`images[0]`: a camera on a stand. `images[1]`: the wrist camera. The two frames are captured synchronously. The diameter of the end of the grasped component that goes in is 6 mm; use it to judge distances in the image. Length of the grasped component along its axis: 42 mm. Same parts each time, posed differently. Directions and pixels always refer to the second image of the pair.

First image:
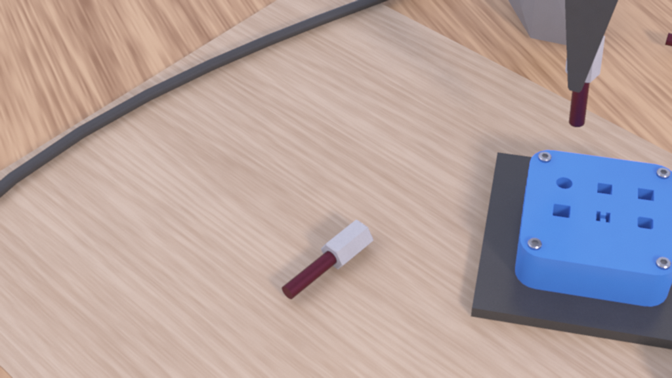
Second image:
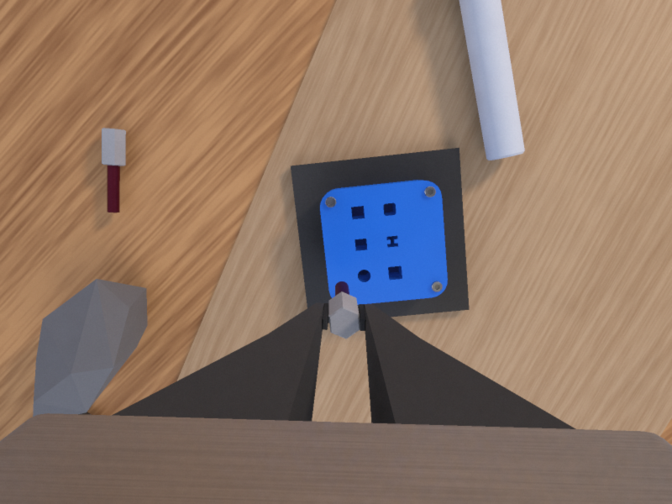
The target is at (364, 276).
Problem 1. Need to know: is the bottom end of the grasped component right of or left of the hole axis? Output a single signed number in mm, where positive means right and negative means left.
-10.6

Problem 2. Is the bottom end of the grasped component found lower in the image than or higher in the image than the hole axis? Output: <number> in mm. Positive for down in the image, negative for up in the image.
+0.3

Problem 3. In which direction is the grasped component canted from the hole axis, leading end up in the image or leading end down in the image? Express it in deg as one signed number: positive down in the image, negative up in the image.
-3
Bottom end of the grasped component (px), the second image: (341, 287)

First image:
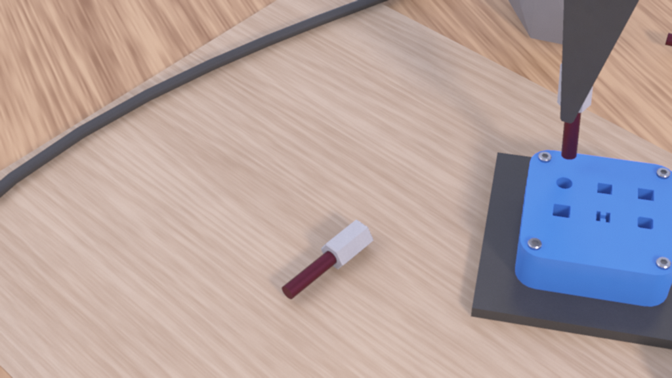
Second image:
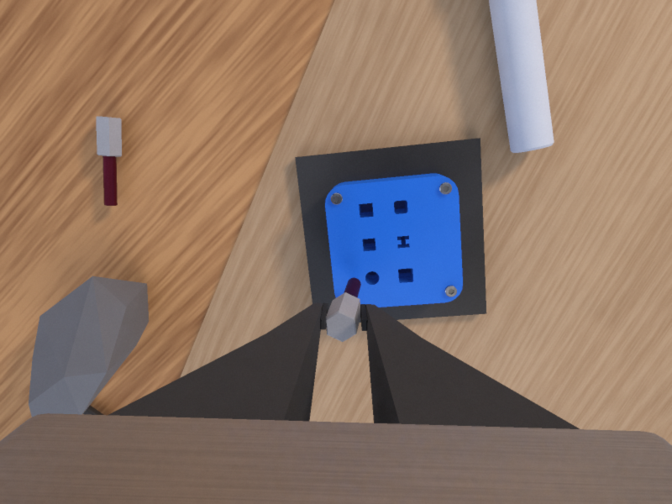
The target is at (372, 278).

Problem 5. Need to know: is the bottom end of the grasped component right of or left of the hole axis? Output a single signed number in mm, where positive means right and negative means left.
-7.8

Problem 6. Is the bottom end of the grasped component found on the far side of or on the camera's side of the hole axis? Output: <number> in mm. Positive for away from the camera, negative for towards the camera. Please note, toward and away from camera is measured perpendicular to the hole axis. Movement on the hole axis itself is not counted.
+1.1

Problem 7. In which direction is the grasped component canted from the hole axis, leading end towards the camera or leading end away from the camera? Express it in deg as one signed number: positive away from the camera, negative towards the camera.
-5
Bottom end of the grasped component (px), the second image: (354, 284)
